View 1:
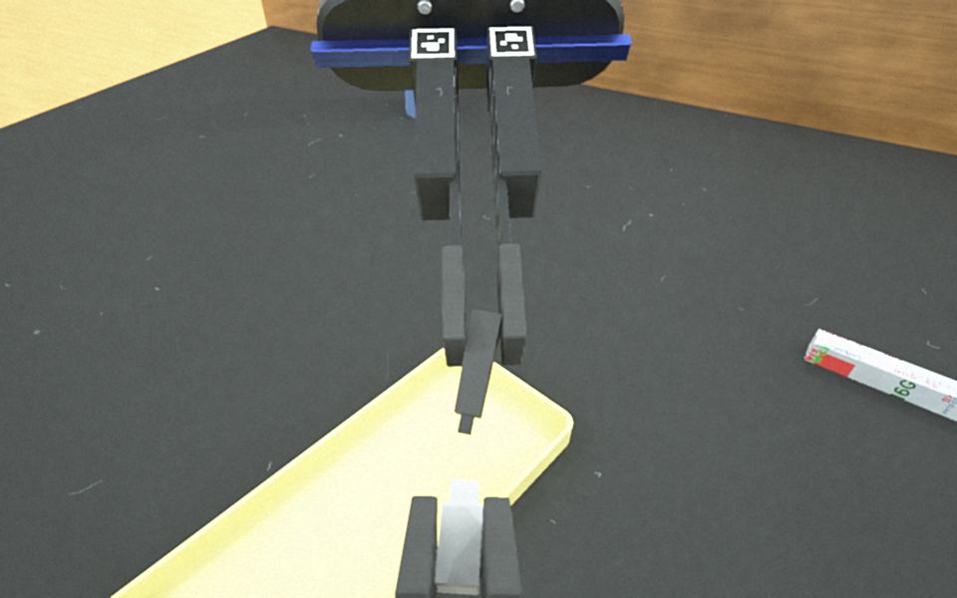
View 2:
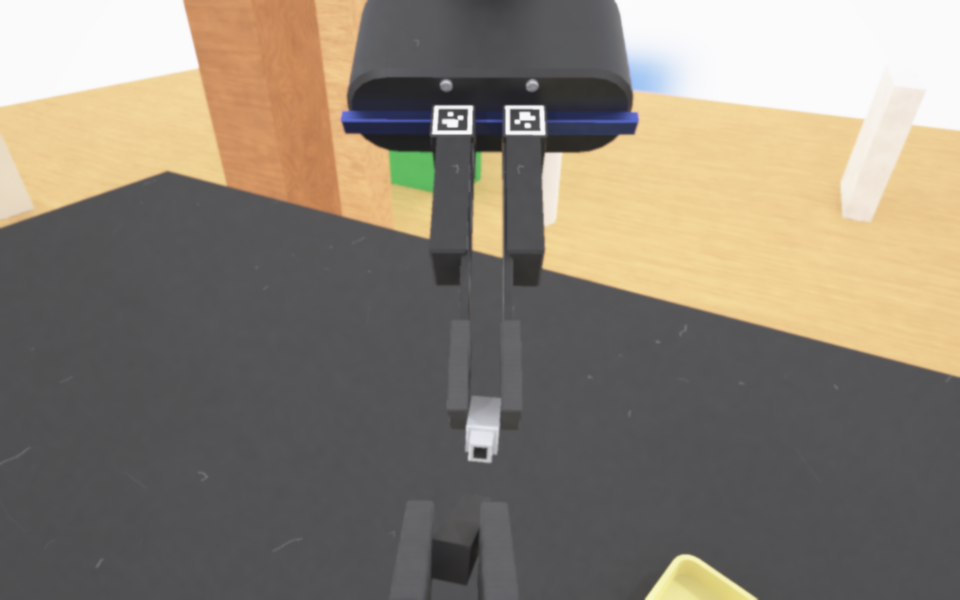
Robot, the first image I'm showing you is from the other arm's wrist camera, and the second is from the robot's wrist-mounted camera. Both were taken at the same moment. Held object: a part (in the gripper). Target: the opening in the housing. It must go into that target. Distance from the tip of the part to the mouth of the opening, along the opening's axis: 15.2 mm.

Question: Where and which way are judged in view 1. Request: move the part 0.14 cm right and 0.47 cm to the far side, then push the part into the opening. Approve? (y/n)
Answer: No. That move goes the wrong way. Swing the part's rear end 6.9 degrees left and 20.1 degrees to the far side, pivoting on its leading end. Shift the part 0.14 cm right and 0.47 cm to the near side. Then push it straight in.
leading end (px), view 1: [464, 434]
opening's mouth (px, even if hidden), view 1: [465, 484]
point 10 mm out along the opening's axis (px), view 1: [468, 445]
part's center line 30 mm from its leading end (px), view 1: [485, 329]
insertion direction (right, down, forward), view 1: [-0.06, 0.80, -0.60]
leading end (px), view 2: [481, 502]
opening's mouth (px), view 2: [480, 453]
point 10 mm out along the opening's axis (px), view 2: [477, 475]
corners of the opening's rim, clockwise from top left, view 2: [473, 446], [487, 447], [486, 459], [473, 458]
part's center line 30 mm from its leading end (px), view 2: [454, 552]
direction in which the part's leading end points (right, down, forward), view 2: [0.20, -0.02, 0.98]
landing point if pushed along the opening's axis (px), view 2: [485, 466]
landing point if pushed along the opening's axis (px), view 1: [459, 489]
